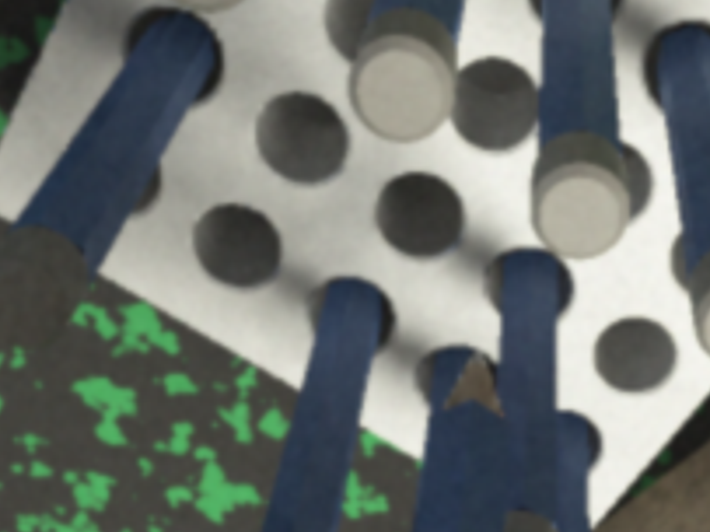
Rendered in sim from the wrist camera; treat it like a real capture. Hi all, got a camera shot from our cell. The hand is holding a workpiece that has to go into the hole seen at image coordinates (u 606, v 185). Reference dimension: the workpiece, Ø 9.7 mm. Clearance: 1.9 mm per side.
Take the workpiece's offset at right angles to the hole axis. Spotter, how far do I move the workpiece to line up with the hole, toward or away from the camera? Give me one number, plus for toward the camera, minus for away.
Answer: -2 mm
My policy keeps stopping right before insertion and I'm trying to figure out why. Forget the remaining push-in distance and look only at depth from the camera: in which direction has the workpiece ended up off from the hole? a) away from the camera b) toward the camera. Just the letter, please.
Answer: b
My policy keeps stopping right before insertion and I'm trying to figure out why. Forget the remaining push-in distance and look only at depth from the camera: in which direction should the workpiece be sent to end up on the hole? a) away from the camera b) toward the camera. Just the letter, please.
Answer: a
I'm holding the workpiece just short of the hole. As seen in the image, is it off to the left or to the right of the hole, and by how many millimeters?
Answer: To the left, 16 mm
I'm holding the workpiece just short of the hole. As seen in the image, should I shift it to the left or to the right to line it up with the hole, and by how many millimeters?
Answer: To the right, 16 mm
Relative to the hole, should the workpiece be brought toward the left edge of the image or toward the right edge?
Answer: It should be brought toward the right edge.
